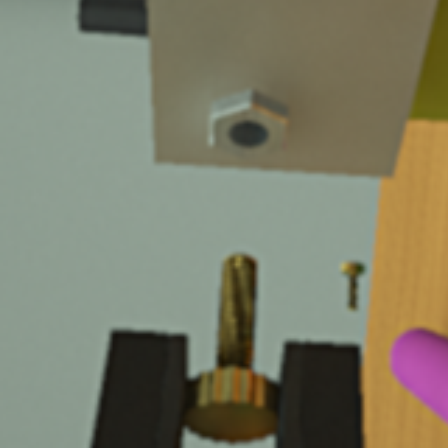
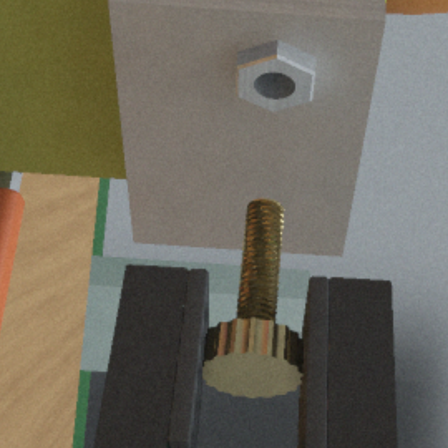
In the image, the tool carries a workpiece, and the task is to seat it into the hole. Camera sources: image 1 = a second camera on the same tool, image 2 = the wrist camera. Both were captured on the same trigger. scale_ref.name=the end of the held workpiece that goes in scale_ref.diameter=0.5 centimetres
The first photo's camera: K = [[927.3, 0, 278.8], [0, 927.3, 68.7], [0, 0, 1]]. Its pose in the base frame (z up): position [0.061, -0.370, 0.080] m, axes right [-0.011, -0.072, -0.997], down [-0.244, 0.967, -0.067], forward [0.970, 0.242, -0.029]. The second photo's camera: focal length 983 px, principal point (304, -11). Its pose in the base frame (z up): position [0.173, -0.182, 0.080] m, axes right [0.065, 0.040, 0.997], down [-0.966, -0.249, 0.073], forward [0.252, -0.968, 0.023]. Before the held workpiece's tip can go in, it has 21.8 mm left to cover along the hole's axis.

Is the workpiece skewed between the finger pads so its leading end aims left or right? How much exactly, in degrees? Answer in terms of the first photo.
left, 1 deg

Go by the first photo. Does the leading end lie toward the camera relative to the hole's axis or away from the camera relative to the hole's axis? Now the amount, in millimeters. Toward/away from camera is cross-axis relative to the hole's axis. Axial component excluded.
away, 2 mm

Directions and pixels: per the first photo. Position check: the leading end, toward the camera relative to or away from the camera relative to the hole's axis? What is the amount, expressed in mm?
away, 2 mm

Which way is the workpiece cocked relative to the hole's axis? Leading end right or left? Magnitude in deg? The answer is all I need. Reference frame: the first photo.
left, 1 deg

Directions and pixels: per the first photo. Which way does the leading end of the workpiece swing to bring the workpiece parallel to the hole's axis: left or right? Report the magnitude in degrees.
right, 1 deg

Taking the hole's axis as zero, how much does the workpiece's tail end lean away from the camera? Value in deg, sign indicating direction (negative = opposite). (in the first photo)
0
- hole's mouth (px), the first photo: (248, 134)
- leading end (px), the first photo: (240, 262)
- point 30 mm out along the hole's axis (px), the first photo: (236, 310)
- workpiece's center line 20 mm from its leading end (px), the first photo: (232, 404)
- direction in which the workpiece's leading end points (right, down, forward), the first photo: [0.02, -0.70, 0.71]
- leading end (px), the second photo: (265, 207)
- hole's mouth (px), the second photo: (274, 85)
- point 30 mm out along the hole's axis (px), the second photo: (261, 270)
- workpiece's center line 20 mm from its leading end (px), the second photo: (252, 355)
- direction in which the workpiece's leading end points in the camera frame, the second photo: [0.04, -0.70, 0.71]
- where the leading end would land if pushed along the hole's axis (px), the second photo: (274, 79)
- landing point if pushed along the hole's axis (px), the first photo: (248, 141)

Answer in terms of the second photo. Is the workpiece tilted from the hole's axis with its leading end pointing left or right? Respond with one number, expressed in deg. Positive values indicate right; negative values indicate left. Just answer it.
1
